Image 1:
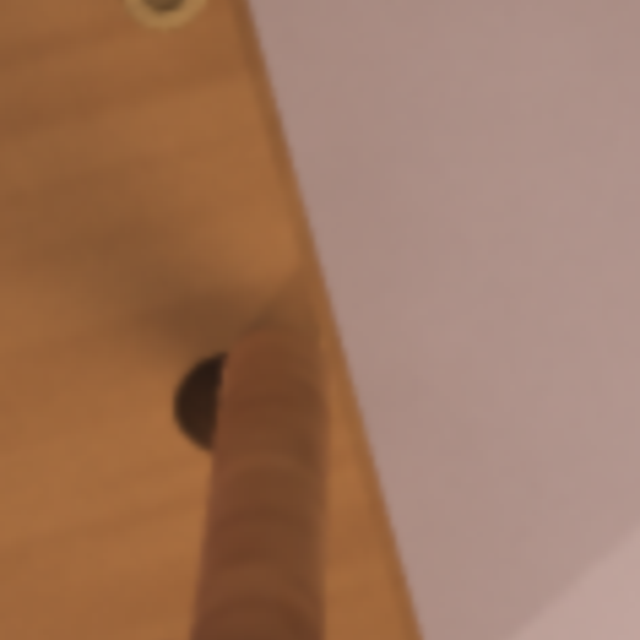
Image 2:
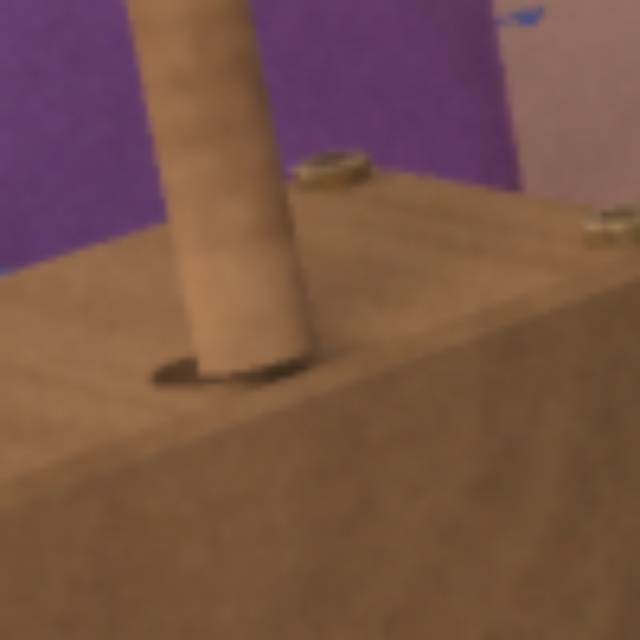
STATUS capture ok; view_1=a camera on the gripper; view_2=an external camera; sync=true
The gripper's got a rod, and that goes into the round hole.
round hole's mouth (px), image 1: (230, 404)
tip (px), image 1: (277, 376)
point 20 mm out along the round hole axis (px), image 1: (255, 533)
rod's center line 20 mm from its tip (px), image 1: (267, 504)
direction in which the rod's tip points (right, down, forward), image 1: [-0.01, -0.39, 0.92]
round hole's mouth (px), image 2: (211, 367)
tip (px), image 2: (258, 359)
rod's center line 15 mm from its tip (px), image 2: (215, 140)
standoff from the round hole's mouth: 0.7 mm
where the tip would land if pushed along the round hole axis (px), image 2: (260, 369)
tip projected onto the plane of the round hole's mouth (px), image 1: (276, 372)

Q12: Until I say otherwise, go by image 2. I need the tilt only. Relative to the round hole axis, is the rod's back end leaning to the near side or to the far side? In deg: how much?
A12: far side, 8 deg

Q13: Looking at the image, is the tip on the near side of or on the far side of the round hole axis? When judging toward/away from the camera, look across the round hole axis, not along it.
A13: near side
